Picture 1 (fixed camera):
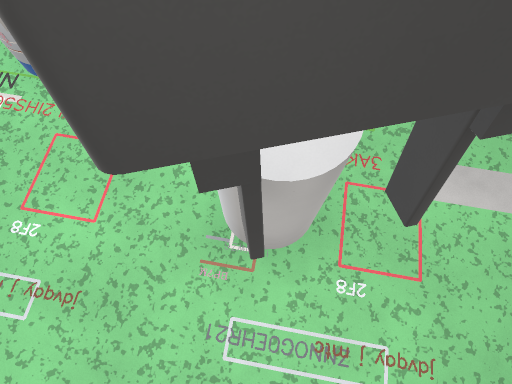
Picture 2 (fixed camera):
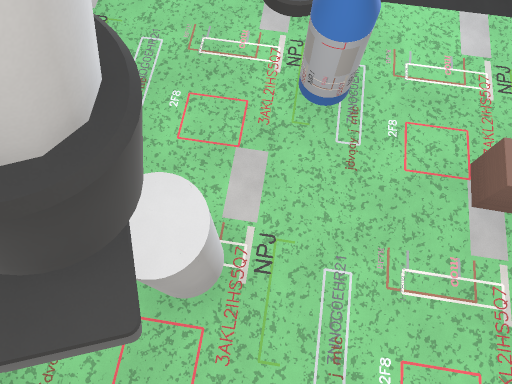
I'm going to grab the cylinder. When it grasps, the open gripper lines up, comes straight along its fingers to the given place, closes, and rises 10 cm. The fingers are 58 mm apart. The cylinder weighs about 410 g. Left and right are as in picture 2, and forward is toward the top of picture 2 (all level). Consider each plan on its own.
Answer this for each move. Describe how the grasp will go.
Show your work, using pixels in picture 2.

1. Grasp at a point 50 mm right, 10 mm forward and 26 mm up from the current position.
Open fingertips: [150, 191] and [164, 284]
Their height above the table: 128 mm
Way in: clear.
Between the pads: nothing. They close 6 mm short of it.
Answer: The fingers miss it, and close on air.

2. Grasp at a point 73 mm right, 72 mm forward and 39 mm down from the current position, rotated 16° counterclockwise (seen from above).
Open fingertips: [196, 153] and [228, 210]
Their height above the table: 62 mm
Way in: clear.
Between the pads: nothing. They close 6 mm to the side of it.
Answer: The fingers miss it, and close on air.
